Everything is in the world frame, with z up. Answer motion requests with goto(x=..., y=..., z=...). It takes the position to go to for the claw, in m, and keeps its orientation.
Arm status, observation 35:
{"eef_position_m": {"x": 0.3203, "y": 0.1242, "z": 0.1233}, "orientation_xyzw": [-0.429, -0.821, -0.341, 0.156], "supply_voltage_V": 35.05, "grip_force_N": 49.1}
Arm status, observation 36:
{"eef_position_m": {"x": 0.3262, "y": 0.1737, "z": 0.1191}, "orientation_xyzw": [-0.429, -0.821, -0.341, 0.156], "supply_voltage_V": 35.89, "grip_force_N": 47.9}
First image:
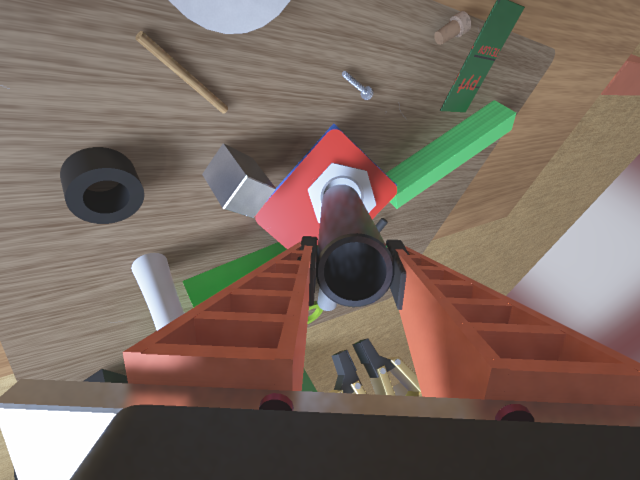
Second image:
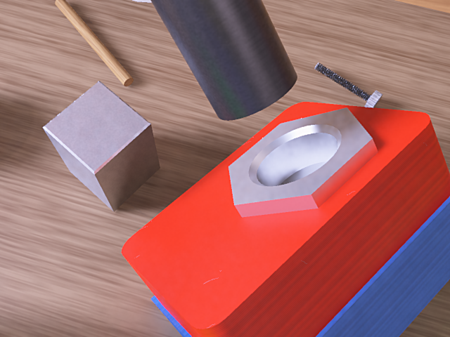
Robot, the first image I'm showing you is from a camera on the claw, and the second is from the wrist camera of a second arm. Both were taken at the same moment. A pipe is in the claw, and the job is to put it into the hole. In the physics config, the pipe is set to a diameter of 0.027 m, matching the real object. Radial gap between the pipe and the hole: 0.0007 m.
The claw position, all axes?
{"x": 0.3262, "y": 0.1737, "z": 0.1191}

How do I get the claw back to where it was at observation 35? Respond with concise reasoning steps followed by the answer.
Now at {"x": 0.3262, "y": 0.1737, "z": 0.1191}
Move by {"x": -0.0059, "y": -0.0495, "z": 0.0042}
x: 0.3262 - 0.0059 = 0.3203
y: 0.1737 - 0.0495 = 0.1242
z: 0.1191 + 0.0042 = 0.1233
=> goto(x=0.3203, y=0.1242, z=0.1233)
